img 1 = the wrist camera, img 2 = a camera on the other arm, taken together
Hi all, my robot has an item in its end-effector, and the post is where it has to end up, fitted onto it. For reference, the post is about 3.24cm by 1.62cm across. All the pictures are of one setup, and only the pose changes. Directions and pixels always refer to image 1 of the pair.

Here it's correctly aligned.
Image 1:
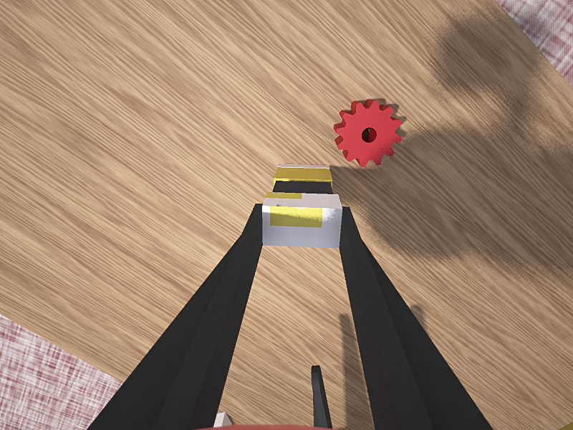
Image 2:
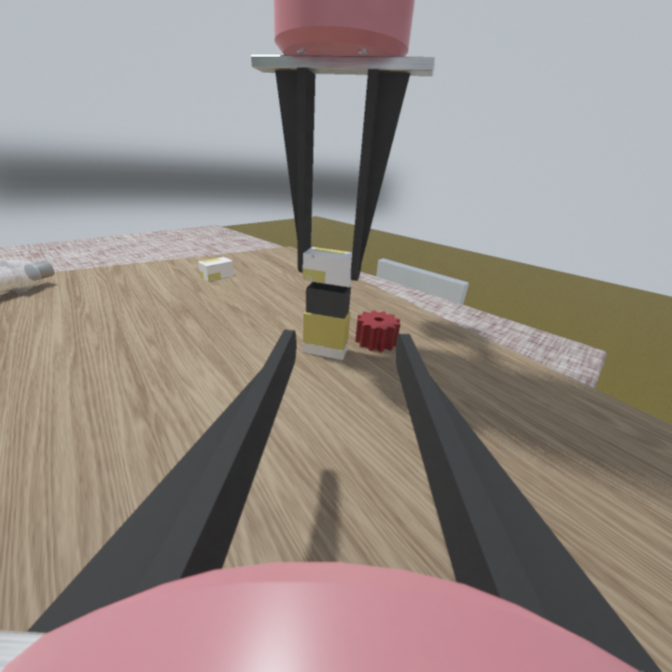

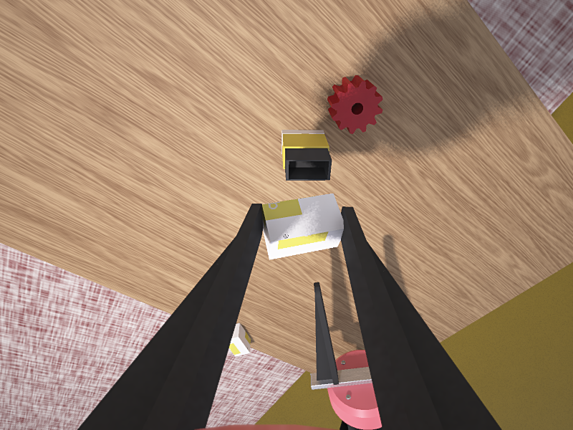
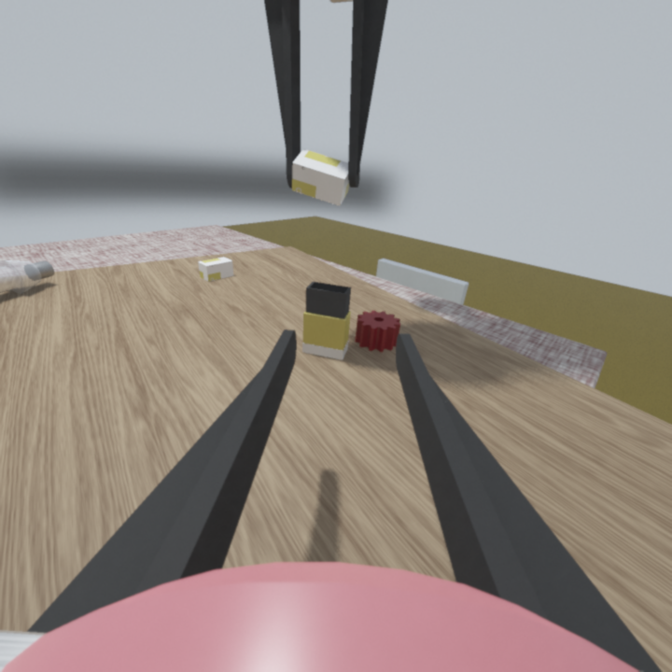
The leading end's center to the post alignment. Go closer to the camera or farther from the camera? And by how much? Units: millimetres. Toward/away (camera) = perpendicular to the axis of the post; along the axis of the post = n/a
farther, 13.9 mm

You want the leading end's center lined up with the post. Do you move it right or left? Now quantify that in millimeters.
right, 11.1 mm

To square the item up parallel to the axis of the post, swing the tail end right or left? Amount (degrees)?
left, 7°

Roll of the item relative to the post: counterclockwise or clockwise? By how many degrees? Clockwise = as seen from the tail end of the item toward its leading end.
0°

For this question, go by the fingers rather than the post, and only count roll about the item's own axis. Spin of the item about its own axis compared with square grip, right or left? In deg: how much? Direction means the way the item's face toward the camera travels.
right, 6°

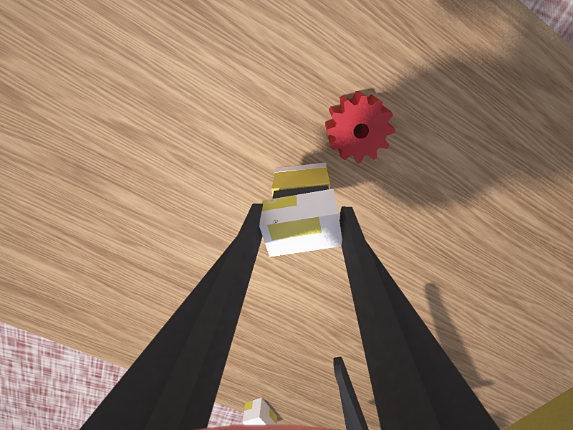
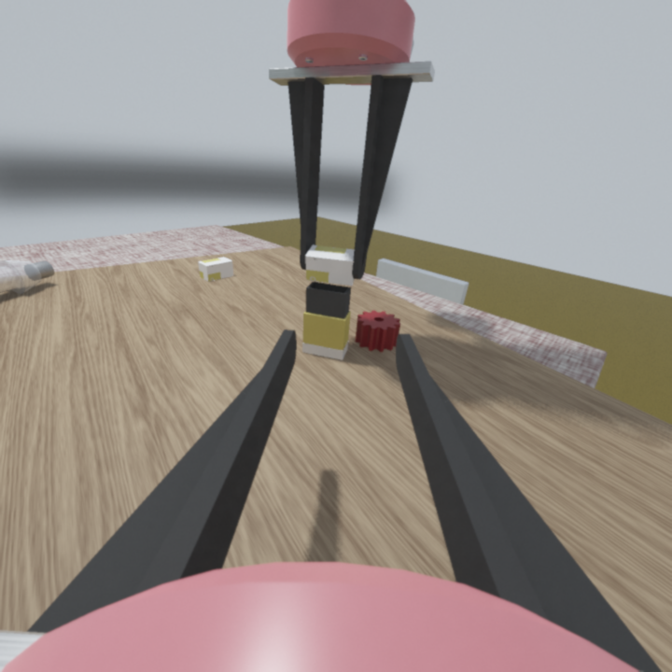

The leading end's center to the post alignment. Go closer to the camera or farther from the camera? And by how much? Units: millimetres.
farther, 7.1 mm

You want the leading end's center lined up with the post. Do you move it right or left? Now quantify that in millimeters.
right, 0.7 mm

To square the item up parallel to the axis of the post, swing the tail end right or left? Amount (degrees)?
left, 2°

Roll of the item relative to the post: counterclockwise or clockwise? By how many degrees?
counterclockwise, 4°

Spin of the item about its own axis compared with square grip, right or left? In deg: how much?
left, 12°
